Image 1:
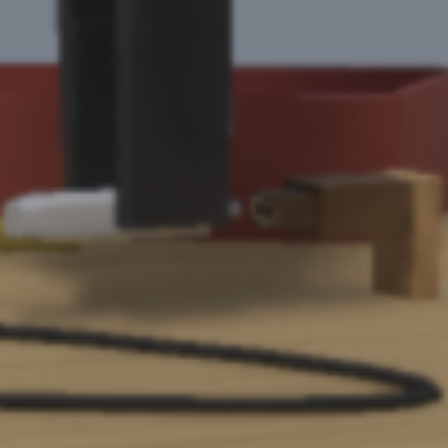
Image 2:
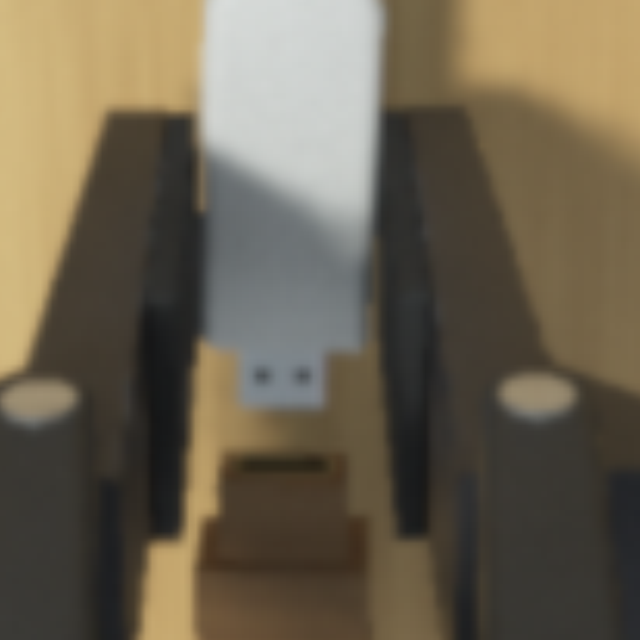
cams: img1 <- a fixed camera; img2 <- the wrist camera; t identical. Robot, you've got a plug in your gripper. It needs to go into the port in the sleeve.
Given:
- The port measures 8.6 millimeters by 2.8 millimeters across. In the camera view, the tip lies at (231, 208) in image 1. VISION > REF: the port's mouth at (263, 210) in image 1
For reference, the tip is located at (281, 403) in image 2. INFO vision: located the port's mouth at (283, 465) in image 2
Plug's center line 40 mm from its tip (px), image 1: (30, 219)
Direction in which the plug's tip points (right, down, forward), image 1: [0.94, -0.10, 0.33]
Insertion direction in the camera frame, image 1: [0.93, -0.11, 0.36]
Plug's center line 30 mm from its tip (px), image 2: (291, 82)
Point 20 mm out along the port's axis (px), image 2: (281, 260)
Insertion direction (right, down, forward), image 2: [0.00, 0.95, 0.32]
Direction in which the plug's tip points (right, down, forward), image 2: [-0.04, 0.95, 0.32]
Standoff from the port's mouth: 6.6 mm
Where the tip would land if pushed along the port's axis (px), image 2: (281, 469)
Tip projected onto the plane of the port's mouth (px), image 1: (263, 206)
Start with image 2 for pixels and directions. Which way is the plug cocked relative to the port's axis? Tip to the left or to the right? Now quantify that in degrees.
Left, 2°
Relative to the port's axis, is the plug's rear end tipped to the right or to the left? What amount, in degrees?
Right, 2°
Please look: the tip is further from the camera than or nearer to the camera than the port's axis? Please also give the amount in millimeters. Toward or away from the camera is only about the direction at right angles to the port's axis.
Nearer, 0.7 mm
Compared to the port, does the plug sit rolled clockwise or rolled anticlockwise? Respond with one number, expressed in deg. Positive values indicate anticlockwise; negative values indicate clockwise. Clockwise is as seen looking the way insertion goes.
3
